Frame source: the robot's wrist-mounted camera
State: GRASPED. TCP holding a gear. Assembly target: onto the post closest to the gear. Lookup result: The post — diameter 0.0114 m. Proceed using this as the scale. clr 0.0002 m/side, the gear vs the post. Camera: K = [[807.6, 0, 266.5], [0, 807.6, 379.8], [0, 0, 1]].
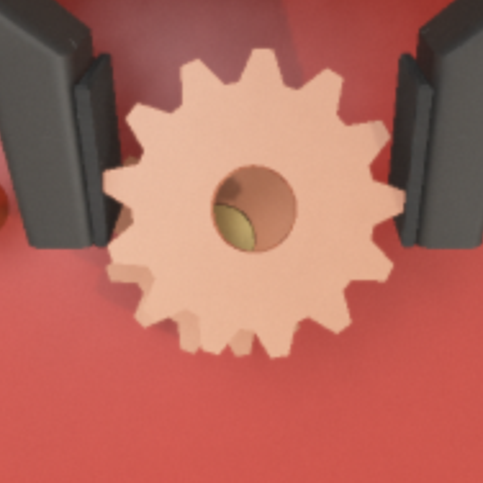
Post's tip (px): (218, 241)
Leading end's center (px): (254, 209)
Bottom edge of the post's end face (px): (218, 277)
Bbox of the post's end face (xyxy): [182, 205, 253, 277]
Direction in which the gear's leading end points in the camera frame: [-0.01, -0.20, 0.98]
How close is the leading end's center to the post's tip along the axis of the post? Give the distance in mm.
Can't tell exactly when looking along the axis: probably 6 to 20 mm. A look from the side would settle it.
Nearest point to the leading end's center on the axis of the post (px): (213, 245)
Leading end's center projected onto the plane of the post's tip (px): (255, 209)
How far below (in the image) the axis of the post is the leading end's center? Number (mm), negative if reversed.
-5.1
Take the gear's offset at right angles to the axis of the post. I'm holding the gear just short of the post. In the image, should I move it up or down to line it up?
down
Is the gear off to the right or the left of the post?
It's off to the right.
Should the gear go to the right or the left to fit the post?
It should go to the left.
